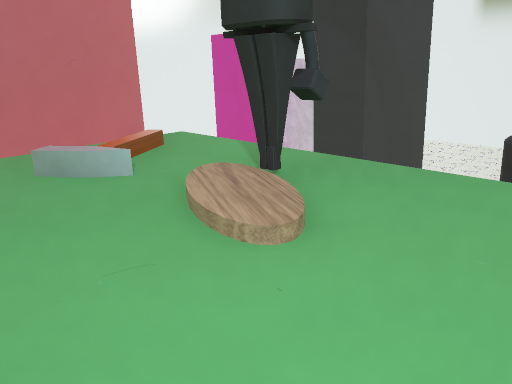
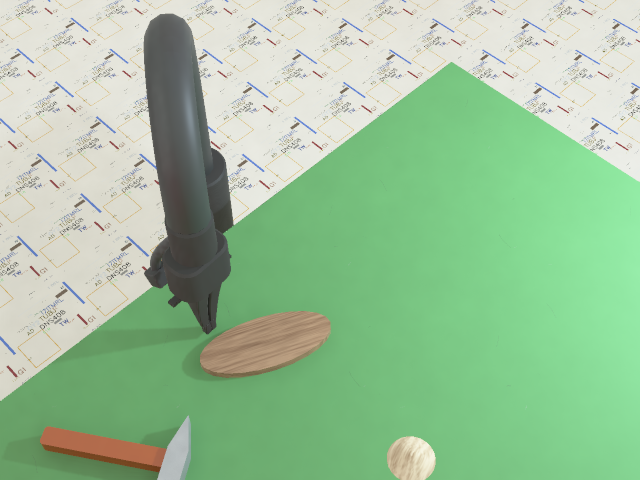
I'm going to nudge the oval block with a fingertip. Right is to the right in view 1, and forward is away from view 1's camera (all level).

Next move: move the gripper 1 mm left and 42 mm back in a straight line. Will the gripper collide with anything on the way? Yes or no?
Yes
